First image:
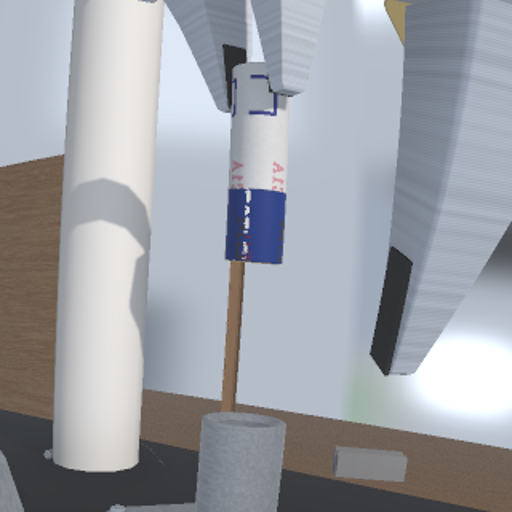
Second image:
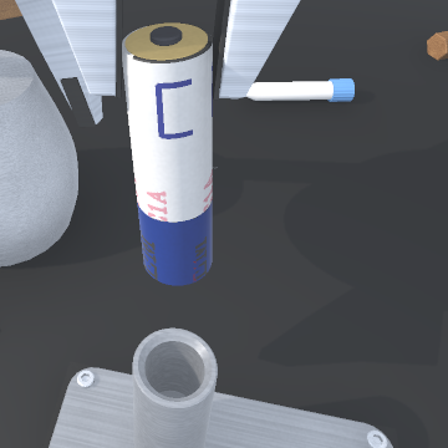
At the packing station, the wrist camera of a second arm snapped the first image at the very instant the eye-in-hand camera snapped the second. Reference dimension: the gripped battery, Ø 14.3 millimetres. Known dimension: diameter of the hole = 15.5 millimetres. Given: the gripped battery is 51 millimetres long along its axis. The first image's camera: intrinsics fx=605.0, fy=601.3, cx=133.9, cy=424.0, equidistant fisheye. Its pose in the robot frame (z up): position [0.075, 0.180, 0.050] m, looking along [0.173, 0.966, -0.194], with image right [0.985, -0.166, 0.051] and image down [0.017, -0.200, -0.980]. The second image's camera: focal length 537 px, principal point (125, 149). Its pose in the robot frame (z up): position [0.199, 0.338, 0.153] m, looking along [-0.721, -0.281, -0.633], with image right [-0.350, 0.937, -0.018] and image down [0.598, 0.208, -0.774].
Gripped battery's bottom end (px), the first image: (253, 262)
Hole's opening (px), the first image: (244, 419)
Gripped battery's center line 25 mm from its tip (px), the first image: (258, 163)
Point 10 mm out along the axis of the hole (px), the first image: (247, 380)
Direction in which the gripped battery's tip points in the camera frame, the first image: [-0.04, 0.96, 0.28]
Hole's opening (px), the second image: (174, 364)
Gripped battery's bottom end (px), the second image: (177, 259)
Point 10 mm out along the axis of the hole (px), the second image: (176, 343)
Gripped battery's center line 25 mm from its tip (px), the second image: (172, 166)
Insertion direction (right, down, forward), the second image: [0.02, 0.77, 0.63]
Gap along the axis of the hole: 40 mm
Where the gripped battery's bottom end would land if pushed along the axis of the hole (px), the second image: (170, 359)
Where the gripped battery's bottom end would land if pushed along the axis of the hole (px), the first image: (242, 420)

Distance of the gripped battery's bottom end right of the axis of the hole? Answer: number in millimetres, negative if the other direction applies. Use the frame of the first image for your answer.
0

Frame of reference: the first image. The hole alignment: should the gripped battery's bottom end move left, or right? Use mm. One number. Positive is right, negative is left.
0

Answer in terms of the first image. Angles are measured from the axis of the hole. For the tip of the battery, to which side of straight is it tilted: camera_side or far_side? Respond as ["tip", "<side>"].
["tip", "far_side"]

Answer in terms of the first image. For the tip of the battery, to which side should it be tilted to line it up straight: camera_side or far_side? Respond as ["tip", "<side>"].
["tip", "camera_side"]

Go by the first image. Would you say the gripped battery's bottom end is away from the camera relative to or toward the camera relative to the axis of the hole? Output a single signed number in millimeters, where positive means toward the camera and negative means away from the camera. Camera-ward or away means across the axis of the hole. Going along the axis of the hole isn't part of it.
2

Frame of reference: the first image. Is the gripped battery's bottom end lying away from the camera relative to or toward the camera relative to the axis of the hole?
Toward

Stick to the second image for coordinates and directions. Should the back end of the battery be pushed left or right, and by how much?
Right, 5°

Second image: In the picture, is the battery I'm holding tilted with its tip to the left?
No
